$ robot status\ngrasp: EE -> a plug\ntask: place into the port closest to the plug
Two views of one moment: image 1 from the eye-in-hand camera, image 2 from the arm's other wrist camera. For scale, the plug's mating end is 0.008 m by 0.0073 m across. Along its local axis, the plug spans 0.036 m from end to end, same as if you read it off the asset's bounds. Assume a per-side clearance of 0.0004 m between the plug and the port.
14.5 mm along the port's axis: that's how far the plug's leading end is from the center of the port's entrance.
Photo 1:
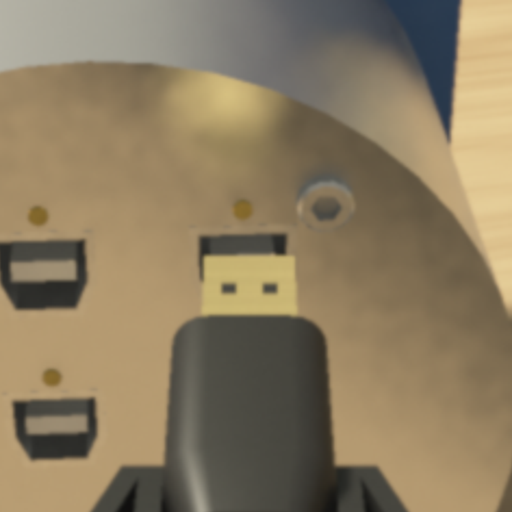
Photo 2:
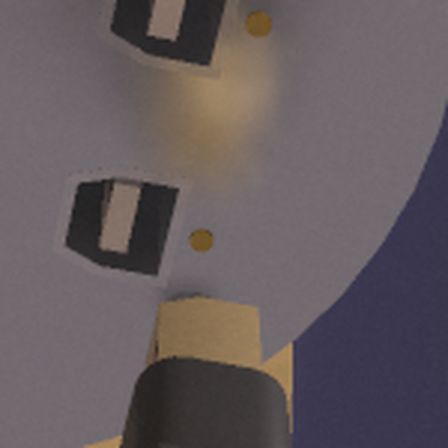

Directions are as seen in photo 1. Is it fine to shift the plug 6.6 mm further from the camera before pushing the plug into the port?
No. Swing the plug's back end 3.5° to the right, pivoting on its leading end. Then make that move, and guide it straight in.
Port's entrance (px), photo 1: (242, 268)
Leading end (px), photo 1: (249, 289)
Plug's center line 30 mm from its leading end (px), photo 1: (249, 501)
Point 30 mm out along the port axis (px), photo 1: (263, 452)
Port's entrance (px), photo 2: (119, 223)
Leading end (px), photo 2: (199, 341)
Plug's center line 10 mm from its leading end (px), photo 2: (200, 416)
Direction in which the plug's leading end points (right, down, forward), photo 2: [0.00, -0.57, 0.82]
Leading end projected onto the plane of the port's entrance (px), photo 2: (200, 236)
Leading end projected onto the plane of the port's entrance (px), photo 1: (240, 210)

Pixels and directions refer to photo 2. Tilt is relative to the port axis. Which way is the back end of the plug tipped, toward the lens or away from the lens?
Toward the lens

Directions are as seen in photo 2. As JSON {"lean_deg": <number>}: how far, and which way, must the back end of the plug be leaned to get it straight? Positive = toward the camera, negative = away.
{"lean_deg": -3.5}
